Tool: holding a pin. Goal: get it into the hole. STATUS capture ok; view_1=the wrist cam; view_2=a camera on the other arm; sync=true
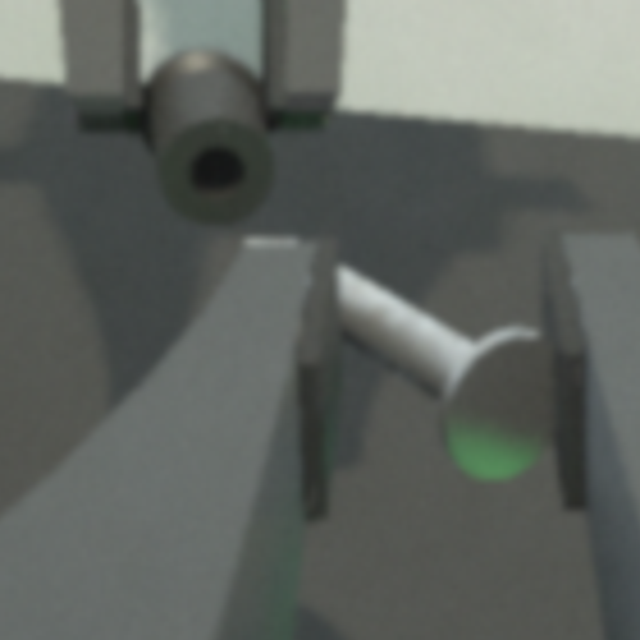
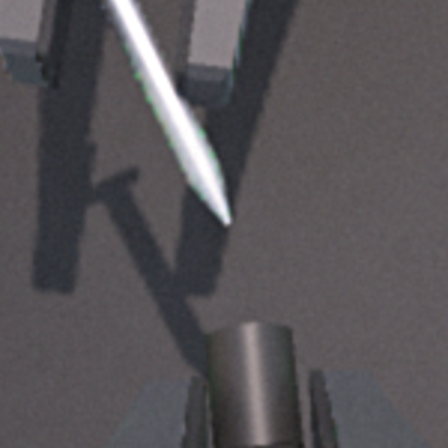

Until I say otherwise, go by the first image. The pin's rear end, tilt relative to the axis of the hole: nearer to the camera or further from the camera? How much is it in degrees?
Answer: nearer, 0.4°

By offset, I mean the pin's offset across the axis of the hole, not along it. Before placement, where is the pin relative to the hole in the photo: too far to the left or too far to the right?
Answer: It's too far to the right.

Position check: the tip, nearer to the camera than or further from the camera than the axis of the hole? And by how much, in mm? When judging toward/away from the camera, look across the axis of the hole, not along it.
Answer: further, 1.2 mm

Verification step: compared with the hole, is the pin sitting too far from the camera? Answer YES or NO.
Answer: YES

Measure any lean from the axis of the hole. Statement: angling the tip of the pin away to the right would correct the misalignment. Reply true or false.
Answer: true
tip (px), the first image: [246, 244]
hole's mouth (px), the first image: [217, 172]
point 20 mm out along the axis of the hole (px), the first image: [234, 242]
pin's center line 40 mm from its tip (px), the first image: [448, 369]
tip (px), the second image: [228, 224]
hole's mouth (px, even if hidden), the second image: [248, 335]
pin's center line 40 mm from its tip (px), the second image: [122, 9]
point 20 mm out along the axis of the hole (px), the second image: [236, 212]
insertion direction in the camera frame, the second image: [0.11, 0.95, -0.29]
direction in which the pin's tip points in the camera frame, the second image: [0.44, 0.88, -0.16]
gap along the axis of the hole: 18.5 mm
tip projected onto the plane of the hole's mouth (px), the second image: [238, 337]
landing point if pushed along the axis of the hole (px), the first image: [230, 179]
